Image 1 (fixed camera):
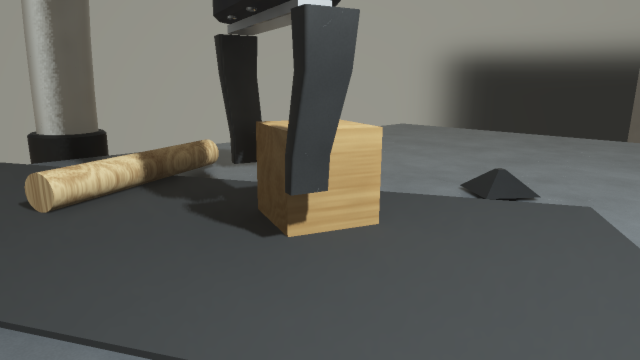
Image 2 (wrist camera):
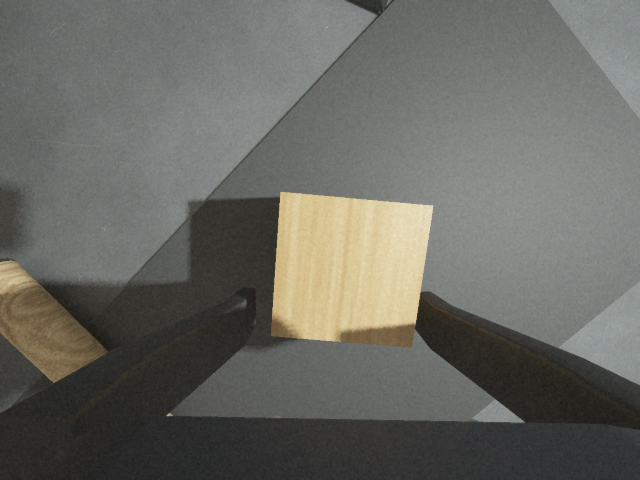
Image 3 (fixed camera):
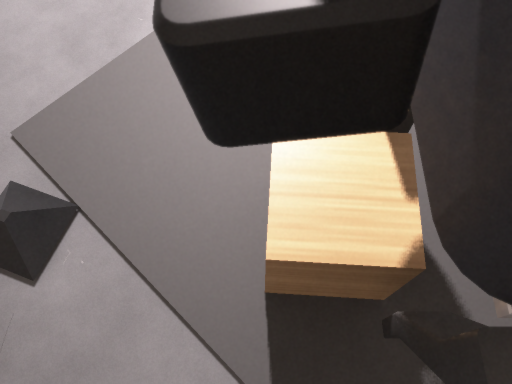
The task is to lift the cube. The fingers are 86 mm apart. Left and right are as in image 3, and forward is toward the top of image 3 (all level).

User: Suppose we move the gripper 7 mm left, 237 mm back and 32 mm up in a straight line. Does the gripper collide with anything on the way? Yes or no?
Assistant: Yes
